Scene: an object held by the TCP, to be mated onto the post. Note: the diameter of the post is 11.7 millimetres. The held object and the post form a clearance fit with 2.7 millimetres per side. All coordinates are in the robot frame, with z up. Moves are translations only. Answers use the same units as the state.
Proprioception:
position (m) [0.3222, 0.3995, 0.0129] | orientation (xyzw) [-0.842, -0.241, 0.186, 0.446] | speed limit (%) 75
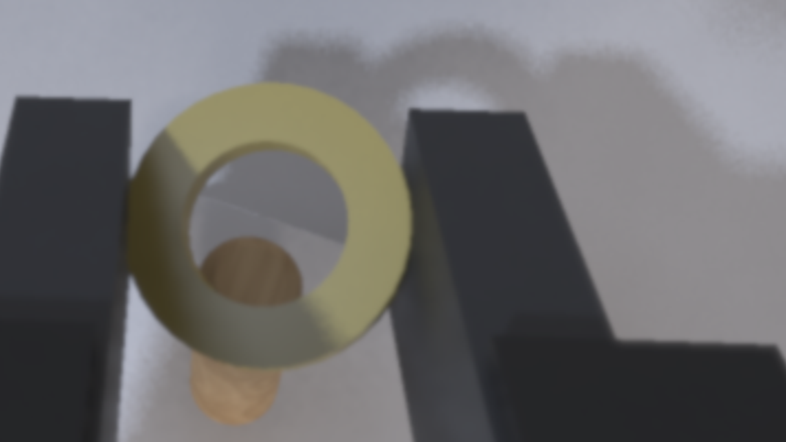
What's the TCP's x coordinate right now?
0.3222

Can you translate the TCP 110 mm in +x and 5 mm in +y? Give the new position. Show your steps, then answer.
Now at [0.3222, 0.3995, 0.0129]
Move by [0.1100, 0.0050, 0.0000]
x: 0.3222 + 0.1100 = 0.4322
y: 0.3995 + 0.0050 = 0.4045
z: 0.0129 + 0.0000 = 0.0129
So: [0.4322, 0.4045, 0.0129]
